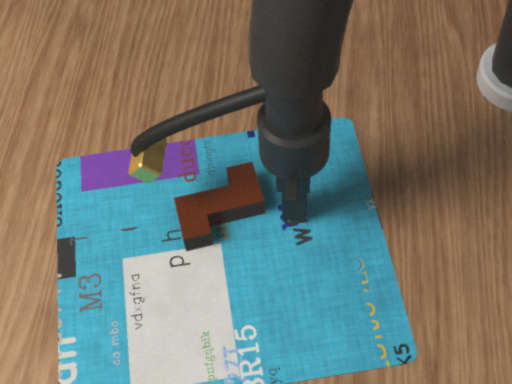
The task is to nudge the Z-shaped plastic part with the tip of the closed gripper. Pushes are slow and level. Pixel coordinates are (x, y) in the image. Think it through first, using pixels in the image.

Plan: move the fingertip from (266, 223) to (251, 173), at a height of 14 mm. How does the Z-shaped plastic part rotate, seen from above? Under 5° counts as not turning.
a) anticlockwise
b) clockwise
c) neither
Center of mass: (219, 205)
Looking along the push, its line passes 38 mm right of the center of mass.
Pushing on the right turns it counterclockwise.
Answer: a
